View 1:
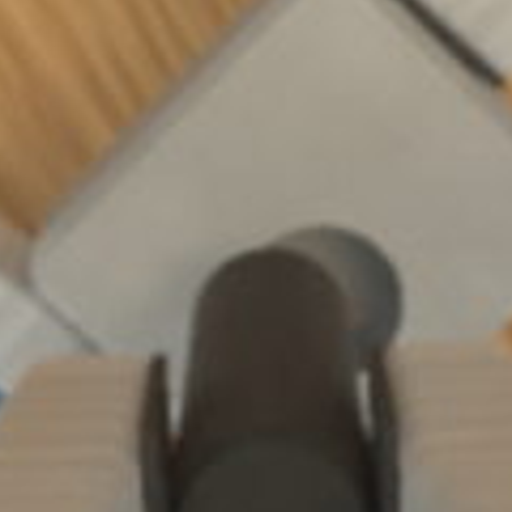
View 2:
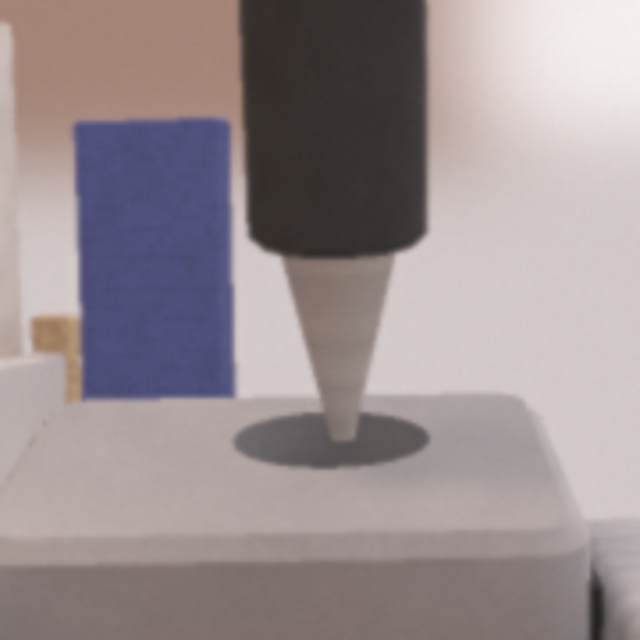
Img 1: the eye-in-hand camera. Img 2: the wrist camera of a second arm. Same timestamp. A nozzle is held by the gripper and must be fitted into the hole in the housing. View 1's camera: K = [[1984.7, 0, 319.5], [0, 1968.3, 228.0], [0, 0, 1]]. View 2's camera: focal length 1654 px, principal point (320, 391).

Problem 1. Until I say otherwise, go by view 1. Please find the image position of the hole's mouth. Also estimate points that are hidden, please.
(320, 305)
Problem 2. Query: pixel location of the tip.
(270, 276)
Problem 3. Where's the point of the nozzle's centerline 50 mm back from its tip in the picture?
(271, 437)
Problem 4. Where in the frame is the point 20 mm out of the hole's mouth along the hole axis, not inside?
(327, 363)
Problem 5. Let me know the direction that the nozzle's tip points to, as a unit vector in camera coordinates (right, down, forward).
[-0.03, -0.23, 0.97]
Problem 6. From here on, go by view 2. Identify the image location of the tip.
(342, 437)
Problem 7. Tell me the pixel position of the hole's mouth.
(331, 438)
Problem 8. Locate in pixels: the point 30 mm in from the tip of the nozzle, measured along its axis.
(334, 73)
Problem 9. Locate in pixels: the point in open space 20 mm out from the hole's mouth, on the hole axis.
(326, 211)
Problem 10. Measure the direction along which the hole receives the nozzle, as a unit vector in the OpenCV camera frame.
[0.02, 0.97, 0.26]
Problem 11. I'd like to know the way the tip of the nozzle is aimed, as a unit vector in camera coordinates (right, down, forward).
[0.03, 0.96, 0.27]
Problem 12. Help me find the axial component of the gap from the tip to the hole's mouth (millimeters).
2.0 mm
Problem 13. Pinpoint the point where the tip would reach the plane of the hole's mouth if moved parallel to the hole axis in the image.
(342, 459)
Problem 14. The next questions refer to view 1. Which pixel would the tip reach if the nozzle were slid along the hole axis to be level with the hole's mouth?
(270, 271)
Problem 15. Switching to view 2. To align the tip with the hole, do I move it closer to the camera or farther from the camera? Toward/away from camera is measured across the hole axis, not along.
farther
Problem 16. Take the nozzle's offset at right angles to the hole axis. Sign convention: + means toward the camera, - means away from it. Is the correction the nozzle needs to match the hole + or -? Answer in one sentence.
The correction is -.
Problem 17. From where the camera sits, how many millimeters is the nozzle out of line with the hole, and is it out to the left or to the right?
1.0 mm, to the right
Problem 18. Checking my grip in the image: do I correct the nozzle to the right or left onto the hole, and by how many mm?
Left, 1.0 mm
